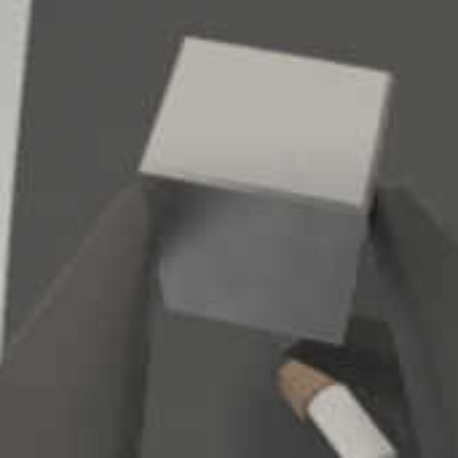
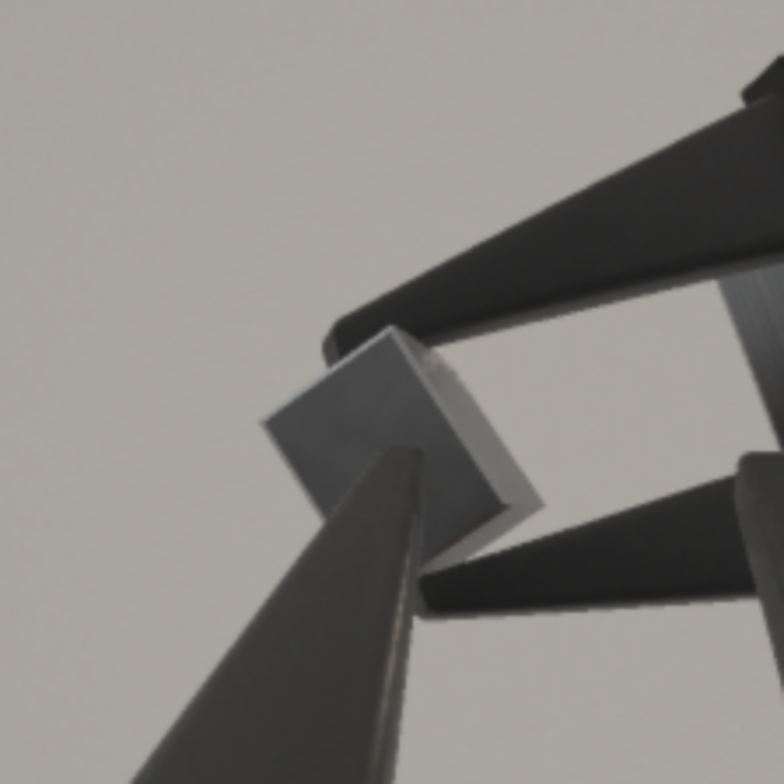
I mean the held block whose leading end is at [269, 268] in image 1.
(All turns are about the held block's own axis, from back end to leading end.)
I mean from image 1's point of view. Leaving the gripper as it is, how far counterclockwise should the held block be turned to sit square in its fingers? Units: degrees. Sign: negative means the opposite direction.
14
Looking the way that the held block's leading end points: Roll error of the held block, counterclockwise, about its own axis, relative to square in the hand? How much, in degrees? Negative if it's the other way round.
-14
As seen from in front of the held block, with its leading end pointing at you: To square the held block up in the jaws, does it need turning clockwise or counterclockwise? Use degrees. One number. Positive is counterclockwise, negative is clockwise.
-14
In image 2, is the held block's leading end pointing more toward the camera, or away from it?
Toward
